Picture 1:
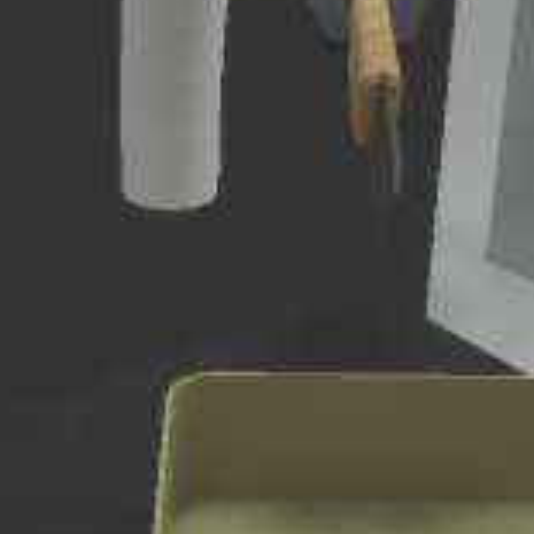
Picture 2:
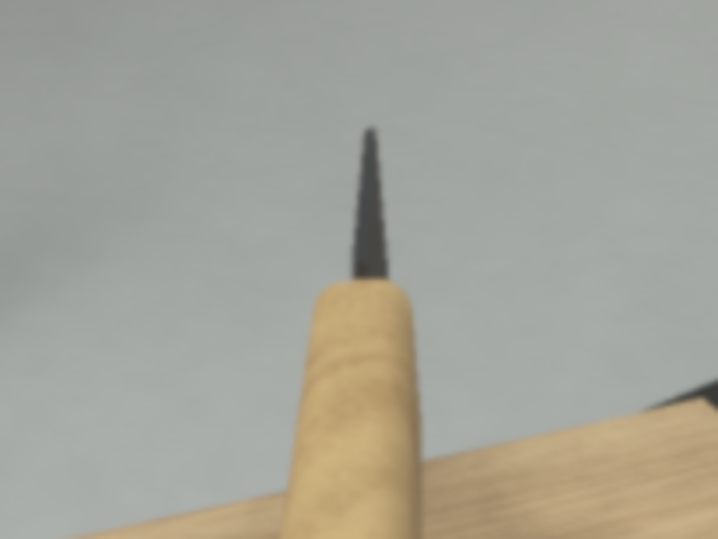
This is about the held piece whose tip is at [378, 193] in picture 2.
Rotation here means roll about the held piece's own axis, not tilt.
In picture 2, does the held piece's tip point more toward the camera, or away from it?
Away
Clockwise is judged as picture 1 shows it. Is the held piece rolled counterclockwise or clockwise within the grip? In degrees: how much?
4° clockwise
